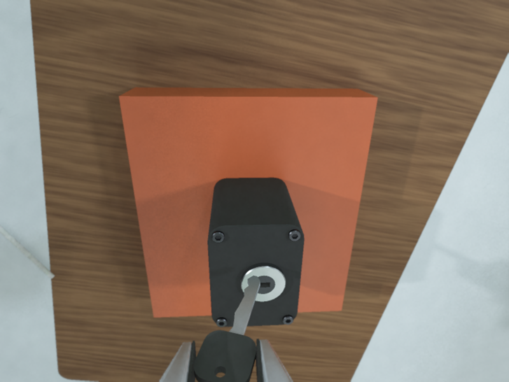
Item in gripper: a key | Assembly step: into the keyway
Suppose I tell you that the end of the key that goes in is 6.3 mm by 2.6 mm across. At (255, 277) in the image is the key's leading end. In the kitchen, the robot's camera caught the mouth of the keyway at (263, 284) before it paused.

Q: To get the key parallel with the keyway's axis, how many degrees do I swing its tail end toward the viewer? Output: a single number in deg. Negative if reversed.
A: +1
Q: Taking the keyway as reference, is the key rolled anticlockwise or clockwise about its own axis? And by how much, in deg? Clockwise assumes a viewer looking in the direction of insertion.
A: 1° clockwise
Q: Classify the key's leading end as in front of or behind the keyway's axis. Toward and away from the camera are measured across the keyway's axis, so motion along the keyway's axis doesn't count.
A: in front
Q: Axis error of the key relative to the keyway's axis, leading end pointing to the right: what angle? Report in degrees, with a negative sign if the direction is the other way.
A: +18
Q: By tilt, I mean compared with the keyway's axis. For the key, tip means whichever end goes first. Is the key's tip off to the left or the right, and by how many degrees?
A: The right, 18°
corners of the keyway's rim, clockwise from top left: (256, 282), (270, 282), (270, 287), (256, 287)
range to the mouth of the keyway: 17.8 cm
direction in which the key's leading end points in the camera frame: [0.25, -0.45, 0.86]
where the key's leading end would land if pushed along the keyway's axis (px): (254, 267)
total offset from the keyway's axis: 13 mm
